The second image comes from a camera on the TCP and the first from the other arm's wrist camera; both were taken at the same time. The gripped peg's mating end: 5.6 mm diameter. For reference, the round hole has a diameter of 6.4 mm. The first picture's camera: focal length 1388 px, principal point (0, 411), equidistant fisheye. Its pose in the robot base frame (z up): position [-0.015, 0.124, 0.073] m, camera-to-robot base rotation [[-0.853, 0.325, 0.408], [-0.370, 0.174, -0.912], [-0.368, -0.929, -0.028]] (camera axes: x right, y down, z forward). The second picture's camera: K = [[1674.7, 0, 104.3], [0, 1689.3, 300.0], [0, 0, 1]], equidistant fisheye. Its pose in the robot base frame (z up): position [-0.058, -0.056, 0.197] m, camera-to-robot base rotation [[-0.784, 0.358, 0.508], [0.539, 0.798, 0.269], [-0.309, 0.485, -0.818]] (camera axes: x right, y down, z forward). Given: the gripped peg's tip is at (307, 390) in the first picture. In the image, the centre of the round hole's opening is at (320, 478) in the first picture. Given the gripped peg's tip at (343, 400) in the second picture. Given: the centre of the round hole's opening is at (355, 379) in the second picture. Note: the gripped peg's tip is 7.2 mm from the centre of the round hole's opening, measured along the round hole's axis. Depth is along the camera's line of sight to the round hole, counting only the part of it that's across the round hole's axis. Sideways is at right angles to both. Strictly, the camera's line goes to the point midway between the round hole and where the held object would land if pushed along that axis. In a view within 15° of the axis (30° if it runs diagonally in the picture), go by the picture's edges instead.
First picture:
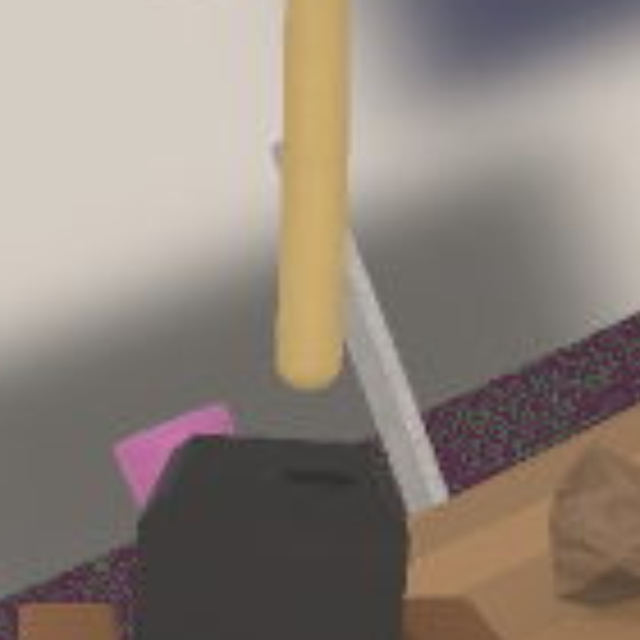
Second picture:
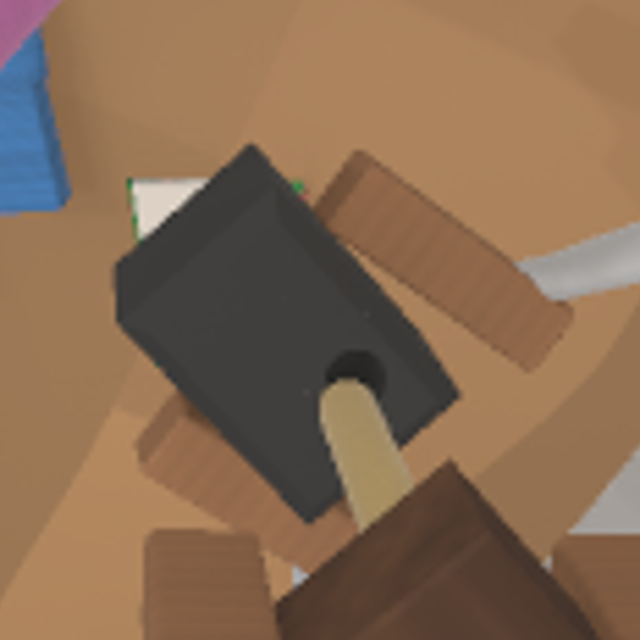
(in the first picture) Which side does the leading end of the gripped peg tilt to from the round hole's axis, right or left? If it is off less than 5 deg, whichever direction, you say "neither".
neither
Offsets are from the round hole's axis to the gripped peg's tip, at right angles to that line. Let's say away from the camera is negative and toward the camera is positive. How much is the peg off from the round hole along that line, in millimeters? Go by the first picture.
-2 mm
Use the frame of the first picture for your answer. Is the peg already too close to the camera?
No
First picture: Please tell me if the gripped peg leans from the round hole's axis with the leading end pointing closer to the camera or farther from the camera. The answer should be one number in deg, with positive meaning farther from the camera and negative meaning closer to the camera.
-1.6
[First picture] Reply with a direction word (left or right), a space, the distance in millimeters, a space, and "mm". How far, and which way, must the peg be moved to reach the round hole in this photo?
right 2 mm
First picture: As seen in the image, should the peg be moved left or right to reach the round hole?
Right
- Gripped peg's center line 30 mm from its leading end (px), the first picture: (317, 37)
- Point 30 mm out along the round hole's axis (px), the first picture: (337, 120)
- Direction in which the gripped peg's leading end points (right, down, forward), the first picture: [-0.02, 0.99, 0.13]
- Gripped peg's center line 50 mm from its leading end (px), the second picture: (434, 624)
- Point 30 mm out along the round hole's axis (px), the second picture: (411, 491)
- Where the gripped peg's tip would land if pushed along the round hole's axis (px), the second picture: (332, 377)
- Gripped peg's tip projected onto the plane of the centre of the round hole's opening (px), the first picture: (302, 472)
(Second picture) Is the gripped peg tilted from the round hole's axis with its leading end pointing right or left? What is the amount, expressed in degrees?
Right, 0.9 deg
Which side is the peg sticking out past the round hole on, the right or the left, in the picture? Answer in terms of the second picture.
left
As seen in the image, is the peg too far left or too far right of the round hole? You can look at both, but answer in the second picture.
Too far left
